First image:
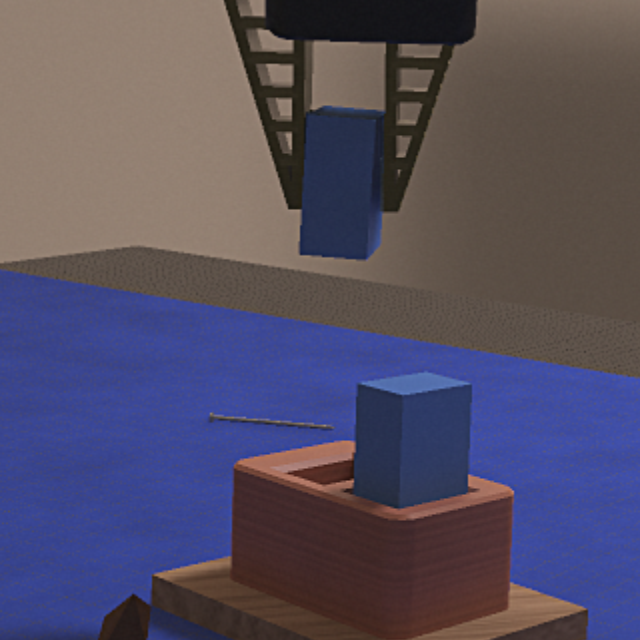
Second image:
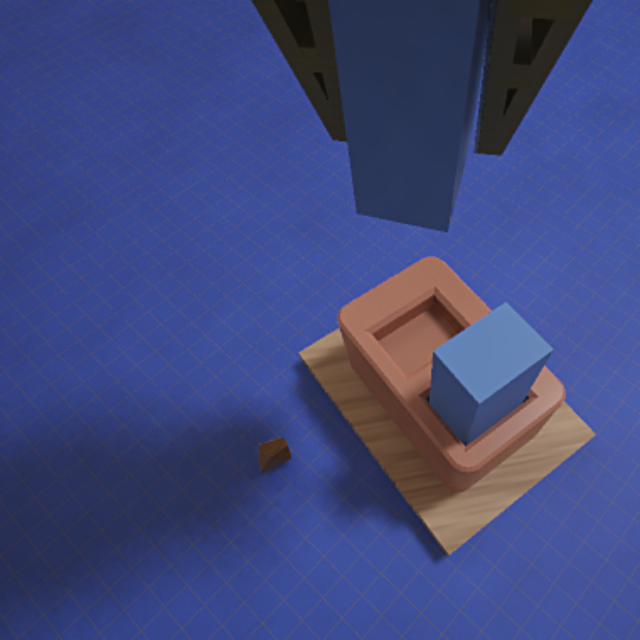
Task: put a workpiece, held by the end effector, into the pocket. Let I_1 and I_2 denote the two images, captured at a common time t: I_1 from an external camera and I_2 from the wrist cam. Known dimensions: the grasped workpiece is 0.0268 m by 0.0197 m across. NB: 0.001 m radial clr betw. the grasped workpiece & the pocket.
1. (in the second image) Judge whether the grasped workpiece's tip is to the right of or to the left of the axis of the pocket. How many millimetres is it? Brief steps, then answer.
Tip at (416, 176), pocket at (421, 331)
Gap along the axis ≈ 66.9 mm
Pushed straight in, it lands at (416, 335)
Its miss has a component of 4.9 px to the left
Scale that way ≈ 2.76 px/mm
Offset = 4.9 / 2.76 = 1.8 mm
Answer: 1.8 mm left
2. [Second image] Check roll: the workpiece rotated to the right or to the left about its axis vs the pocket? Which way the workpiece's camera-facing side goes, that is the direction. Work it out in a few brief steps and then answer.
Across its tip, its midline runs from (372, 167) to (460, 185)
Matched to the pocket, that would run from (390, 149) to (443, 205)
So it's rolled about 40° to the right
Answer: Right
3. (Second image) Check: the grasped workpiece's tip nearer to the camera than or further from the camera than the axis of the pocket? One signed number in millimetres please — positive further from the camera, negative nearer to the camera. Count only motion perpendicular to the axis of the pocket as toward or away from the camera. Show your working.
The second image: tip at (416, 176), pocket at (421, 331)
The first image: tip at (340, 249), pocket at (338, 468)
Let g be the gap along the axis, d the offset away from the second image's camera, and s the offset to the right in the second image
s ≈ -1.8 mm
In the second image it looks 33.6 mm out along the axis: 0.53 g + 0.85 d + 0.01 s = 33.6
In the first image it looks 64.2 mm out along the axis: 0.97 g + 0.25 d + 0.01 s = 64.2
Solving: g = 66.7 mm, d = -2.1 mm
Answer: -2.1
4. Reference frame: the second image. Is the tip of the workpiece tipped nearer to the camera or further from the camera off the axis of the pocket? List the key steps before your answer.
Tip at (416, 176)
30 mm back along its center line: (421, 15)
If it were straight, that would be at (416, 11)
The difference has a component of 4.0 px nearer to the camera
At about 3.76 px/mm, that's 4.0 / 3.76 = 1.1 mm
Its rear end leans asin(1.1 / 30) = 2° that way, so its tip points further from the camera
Answer: Further
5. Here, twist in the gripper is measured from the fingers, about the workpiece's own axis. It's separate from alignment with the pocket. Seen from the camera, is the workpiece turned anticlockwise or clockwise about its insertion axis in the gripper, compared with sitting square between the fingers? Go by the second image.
Clockwise
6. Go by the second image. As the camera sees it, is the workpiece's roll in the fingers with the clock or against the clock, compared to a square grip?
with the clock
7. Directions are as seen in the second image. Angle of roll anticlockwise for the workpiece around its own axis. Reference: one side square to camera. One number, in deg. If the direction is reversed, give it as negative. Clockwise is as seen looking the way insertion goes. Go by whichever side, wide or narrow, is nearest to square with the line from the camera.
-11
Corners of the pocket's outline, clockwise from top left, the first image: (277, 468), (351, 453), (398, 467), (324, 483)
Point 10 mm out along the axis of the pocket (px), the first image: (339, 435)
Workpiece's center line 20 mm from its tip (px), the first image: (344, 183)
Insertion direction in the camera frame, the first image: [-0.05, 0.99, 0.12]
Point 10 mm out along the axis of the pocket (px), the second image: (421, 315)
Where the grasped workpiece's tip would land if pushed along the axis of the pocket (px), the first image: (333, 469)
